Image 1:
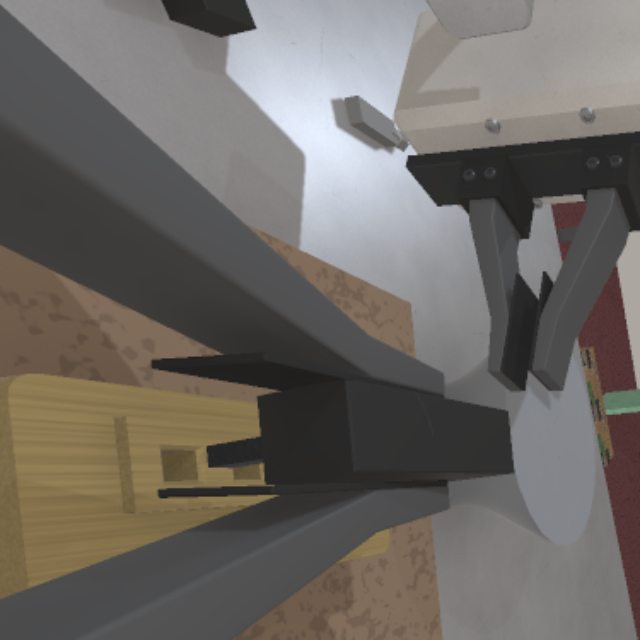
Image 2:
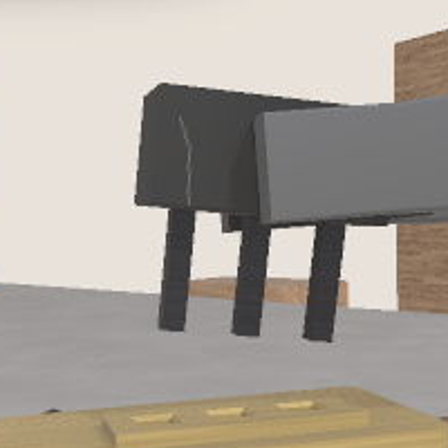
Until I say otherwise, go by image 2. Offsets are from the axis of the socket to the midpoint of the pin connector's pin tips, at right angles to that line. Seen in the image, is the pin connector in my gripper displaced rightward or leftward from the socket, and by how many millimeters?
Rightward, 3 mm
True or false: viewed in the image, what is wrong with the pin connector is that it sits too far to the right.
True
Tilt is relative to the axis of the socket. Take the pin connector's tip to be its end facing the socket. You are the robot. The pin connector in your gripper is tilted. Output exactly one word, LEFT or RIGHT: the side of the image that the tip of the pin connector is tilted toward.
LEFT
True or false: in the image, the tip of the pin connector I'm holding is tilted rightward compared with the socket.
False
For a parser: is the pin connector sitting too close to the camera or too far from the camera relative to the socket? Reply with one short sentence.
It is too far from the camera.
